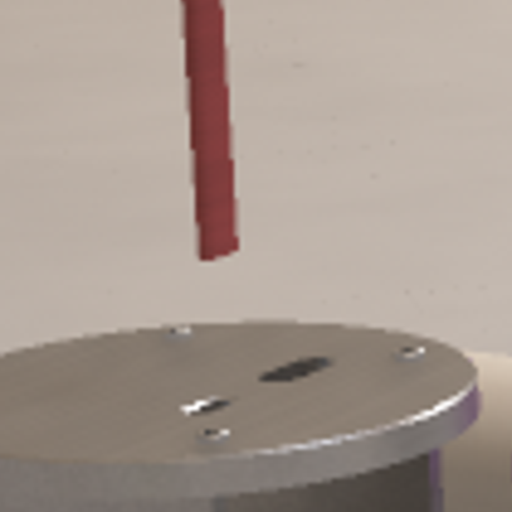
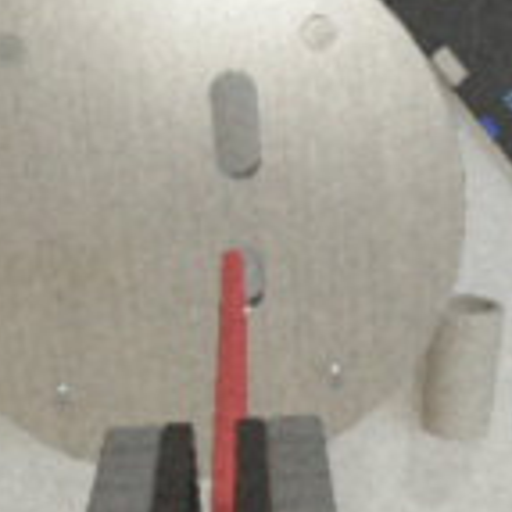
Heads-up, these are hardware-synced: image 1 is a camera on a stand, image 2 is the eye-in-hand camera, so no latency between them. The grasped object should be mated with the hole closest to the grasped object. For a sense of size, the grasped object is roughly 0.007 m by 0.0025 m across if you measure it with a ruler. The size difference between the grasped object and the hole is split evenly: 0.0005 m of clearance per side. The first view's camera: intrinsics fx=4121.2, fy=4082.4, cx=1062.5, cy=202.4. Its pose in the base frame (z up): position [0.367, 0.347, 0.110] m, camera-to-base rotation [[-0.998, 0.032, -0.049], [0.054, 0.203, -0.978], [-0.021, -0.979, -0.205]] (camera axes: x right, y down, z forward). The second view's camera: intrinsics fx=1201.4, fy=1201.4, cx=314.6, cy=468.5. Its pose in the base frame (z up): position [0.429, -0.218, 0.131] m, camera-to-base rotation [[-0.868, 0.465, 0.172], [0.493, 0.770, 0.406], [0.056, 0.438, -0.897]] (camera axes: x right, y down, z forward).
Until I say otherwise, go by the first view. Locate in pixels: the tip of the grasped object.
(218,254)
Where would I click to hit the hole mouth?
(209,405)
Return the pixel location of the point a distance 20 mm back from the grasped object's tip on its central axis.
(208,105)
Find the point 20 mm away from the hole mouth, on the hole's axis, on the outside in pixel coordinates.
(199,256)
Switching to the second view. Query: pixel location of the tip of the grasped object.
(233,279)
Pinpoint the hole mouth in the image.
(247,280)
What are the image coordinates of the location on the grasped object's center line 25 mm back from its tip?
(232,354)
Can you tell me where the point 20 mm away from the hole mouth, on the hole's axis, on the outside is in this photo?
(248,330)
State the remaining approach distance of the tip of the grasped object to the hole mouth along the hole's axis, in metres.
0.019 m
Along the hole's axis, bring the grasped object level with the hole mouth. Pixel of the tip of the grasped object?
(234,236)
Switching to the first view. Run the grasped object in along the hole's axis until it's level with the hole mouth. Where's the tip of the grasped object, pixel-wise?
(227,393)
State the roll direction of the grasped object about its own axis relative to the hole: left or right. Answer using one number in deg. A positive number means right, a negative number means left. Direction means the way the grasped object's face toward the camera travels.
0
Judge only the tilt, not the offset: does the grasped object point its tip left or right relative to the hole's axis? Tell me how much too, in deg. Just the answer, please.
0°
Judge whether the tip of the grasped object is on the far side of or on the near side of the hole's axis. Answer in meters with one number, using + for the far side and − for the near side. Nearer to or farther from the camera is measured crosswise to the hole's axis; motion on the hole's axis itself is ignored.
0.006
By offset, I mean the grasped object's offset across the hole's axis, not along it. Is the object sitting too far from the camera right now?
Yes
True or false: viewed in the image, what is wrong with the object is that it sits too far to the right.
True
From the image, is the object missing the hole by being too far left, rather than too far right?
No
